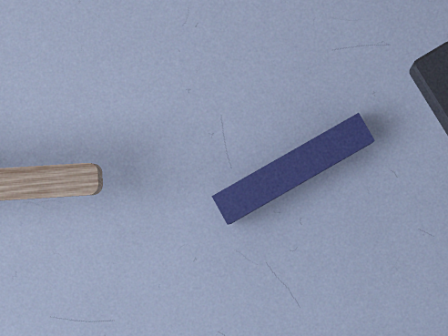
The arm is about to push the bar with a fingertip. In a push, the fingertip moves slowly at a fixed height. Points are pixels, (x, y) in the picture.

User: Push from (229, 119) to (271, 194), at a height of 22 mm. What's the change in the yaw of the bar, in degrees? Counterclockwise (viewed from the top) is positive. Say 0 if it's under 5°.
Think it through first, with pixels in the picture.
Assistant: In the picture, it goes mostly down.
The center of mass is at (294, 168).
The push's line passes left of the center of mass.
Pushing down, left of the center of mass, turns it counterclockwise.
Answer: 25
